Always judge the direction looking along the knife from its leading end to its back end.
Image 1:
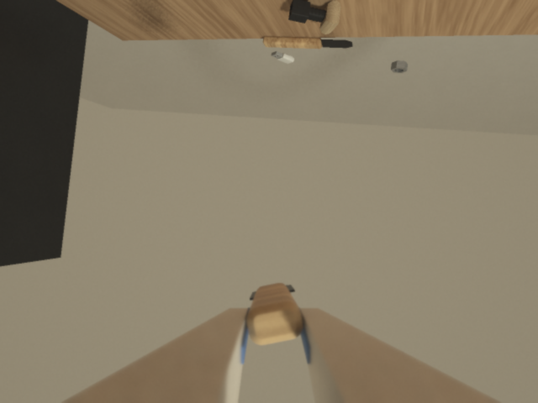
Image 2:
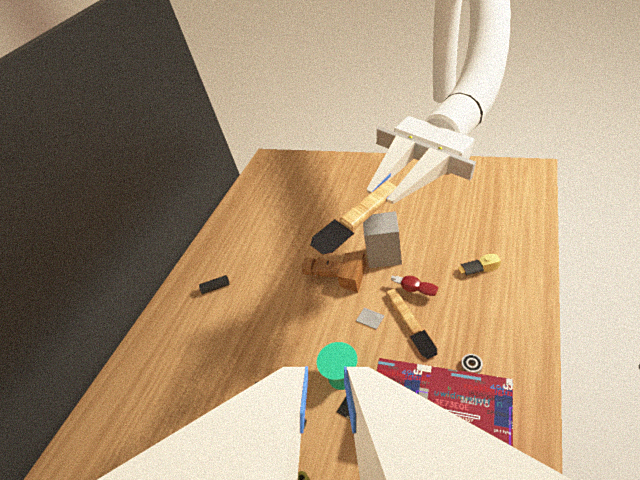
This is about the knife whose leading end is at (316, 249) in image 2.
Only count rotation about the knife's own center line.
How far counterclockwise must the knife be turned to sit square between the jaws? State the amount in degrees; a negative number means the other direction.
11
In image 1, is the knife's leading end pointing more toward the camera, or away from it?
away
